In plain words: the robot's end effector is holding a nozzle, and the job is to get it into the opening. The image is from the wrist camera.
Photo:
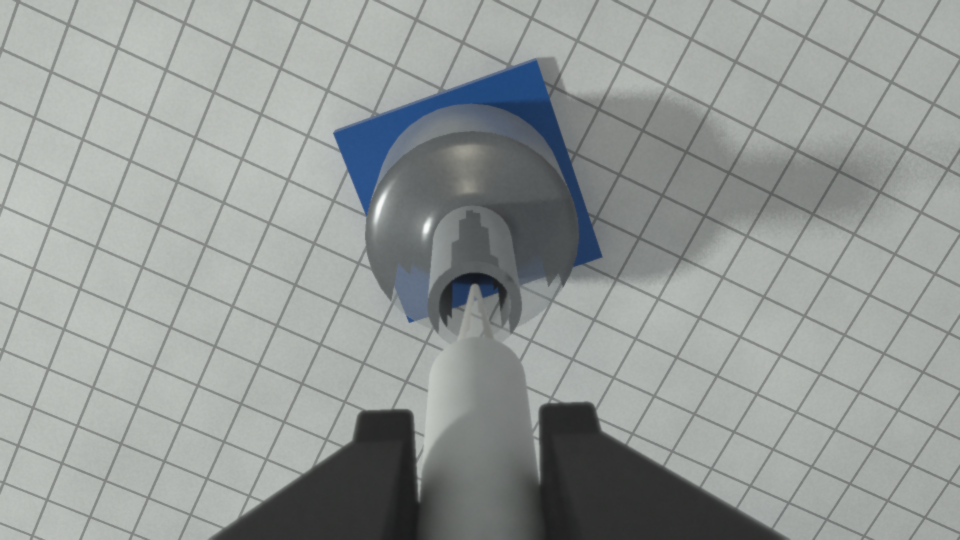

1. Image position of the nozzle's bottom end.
(474, 288)
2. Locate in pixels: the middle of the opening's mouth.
(474, 306)
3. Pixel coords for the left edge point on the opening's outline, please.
(438, 308)
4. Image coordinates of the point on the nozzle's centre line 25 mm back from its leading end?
(476, 340)
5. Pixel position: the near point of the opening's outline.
(473, 272)
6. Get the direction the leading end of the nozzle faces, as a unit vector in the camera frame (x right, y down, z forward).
[-0.01, -0.30, 0.95]
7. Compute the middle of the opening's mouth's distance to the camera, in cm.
19.6 cm
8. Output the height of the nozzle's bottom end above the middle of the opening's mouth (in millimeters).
5.7
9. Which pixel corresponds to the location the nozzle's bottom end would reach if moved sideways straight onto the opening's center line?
(475, 317)
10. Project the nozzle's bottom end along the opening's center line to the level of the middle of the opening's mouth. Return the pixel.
(474, 278)
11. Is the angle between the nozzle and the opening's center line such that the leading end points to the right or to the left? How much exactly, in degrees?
0 degrees
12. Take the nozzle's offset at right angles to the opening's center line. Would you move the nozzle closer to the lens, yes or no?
No
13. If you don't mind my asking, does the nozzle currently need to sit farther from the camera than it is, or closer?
farther
